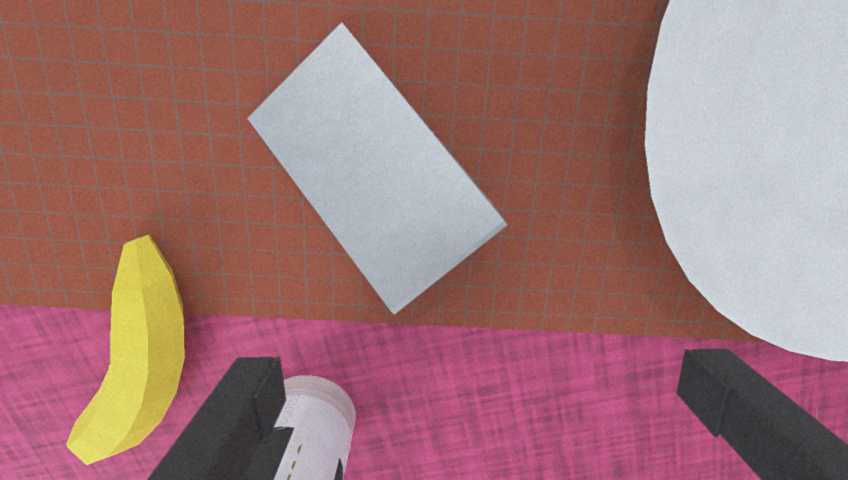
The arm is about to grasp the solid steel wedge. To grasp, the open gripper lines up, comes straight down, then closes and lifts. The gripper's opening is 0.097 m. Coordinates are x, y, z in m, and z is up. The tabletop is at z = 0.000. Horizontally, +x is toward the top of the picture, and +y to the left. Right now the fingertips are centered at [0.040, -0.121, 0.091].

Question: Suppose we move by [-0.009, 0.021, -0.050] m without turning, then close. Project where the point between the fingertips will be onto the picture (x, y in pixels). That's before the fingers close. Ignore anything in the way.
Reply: [404, 310]

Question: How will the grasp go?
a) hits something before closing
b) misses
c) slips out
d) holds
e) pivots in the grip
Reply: b

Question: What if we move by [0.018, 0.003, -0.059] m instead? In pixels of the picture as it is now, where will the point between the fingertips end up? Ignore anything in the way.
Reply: [452, 234]

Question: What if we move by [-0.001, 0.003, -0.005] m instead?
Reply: [465, 364]

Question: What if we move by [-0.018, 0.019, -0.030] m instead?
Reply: [408, 366]

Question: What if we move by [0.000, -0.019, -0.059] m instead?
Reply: [511, 278]

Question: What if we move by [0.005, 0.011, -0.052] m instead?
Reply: [433, 274]

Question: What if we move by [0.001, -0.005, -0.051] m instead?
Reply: [476, 286]

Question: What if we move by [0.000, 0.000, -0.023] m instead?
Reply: [471, 326]
